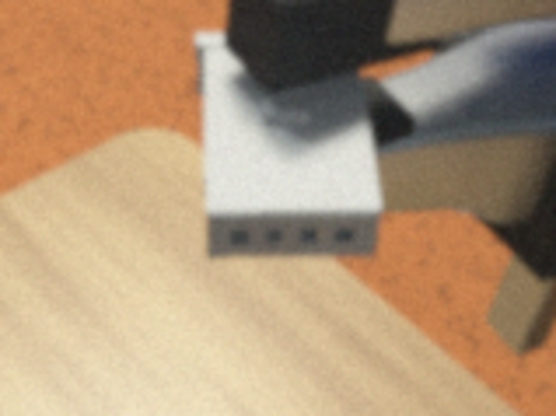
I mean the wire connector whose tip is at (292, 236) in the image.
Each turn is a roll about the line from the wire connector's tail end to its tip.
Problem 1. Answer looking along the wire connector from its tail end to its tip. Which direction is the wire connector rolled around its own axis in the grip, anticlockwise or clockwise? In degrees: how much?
clockwise, 6°

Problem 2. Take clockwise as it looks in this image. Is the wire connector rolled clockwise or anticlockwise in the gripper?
anticlockwise

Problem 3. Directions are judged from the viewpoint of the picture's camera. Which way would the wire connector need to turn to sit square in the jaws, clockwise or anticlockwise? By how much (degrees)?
clockwise, 6°
